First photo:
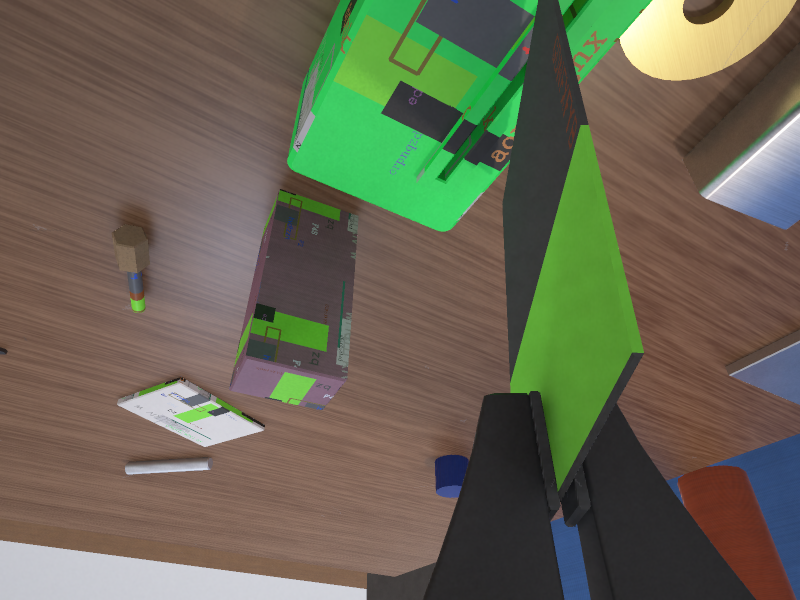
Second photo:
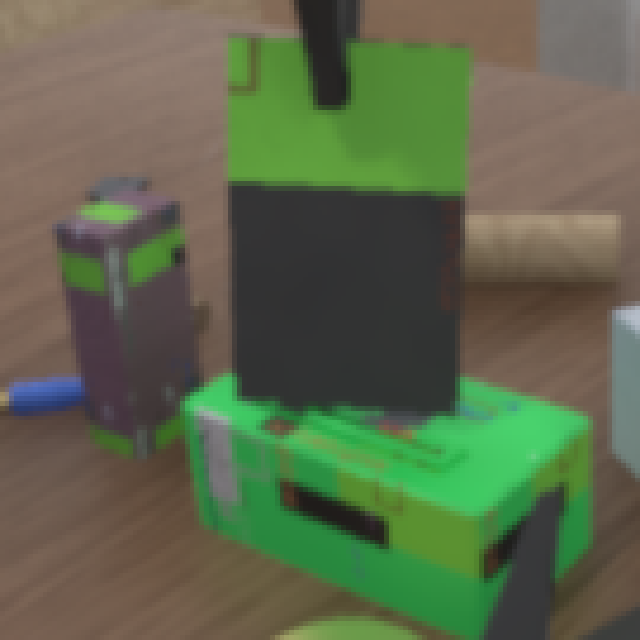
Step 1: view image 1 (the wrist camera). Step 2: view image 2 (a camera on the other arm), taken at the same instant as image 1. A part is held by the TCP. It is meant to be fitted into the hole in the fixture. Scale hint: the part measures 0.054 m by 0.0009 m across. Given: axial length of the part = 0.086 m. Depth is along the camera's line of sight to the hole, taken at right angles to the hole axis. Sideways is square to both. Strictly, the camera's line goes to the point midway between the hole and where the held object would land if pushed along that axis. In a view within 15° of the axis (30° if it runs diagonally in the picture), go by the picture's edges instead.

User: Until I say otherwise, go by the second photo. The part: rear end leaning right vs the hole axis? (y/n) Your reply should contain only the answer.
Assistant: Yes
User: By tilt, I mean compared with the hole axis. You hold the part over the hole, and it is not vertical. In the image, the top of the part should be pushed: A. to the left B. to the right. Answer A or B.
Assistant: A
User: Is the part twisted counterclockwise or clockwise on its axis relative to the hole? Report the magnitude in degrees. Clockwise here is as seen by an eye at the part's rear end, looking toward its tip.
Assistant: Counterclockwise, 29°
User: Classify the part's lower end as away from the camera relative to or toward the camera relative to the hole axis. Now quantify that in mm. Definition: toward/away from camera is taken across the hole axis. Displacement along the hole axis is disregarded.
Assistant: Toward, 2.0 mm
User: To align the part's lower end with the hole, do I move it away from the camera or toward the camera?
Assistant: Away
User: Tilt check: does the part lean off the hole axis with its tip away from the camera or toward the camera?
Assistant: Toward
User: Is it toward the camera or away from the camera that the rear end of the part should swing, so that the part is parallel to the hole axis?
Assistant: Toward
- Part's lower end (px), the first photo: (521, 104)
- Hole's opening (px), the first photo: (509, 93)
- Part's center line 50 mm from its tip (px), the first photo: (538, 269)
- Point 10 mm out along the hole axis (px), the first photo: (515, 120)
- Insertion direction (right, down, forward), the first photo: [0.00, -0.79, 0.62]
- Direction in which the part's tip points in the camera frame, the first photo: [0.09, -0.75, 0.66]
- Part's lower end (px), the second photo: (344, 408)
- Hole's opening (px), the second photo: (348, 419)
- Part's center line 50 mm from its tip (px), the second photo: (344, 201)
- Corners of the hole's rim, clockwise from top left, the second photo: (260, 391), (267, 387), (444, 449), (437, 454)
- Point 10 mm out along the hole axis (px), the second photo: (344, 381)
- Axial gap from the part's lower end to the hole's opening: 4.1 mm
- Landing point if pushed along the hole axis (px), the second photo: (346, 423)
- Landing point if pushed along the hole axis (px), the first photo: (519, 93)
